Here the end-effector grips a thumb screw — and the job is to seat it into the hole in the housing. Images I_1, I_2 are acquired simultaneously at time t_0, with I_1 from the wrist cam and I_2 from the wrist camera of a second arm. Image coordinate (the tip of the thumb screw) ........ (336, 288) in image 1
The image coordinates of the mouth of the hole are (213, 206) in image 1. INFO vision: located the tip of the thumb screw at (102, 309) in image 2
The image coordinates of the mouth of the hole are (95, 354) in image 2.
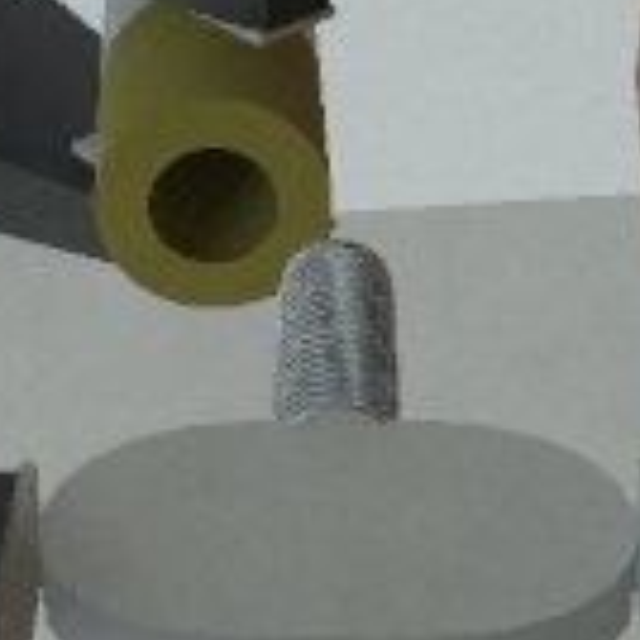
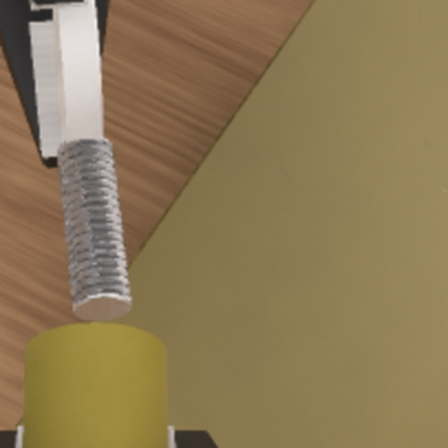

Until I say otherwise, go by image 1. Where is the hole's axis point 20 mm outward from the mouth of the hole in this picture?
(218, 415)

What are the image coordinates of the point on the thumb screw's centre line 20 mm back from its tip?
(337, 481)

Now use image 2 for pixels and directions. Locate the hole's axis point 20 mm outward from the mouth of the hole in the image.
(95, 165)

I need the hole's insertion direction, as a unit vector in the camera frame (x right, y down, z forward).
[0.00, 0.93, -0.35]

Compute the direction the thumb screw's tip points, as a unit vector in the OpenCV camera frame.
[0.10, 0.95, -0.31]

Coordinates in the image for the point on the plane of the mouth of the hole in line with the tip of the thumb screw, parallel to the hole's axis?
(102, 381)

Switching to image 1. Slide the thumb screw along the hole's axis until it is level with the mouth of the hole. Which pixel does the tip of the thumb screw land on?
(329, 214)

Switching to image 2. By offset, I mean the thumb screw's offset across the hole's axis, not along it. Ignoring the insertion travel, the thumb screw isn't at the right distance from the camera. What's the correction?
Bring it closer to the camera.

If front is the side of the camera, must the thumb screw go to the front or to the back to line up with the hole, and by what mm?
To the front, 6 mm.

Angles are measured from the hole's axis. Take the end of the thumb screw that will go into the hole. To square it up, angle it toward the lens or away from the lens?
Toward the lens

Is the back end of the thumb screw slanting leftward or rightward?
It slants leftward.

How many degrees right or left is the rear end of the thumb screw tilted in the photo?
6° left.

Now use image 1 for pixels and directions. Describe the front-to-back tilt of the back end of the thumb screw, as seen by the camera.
Leaning toward the camera

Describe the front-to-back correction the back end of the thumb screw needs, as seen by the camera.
Leaning away from the camera
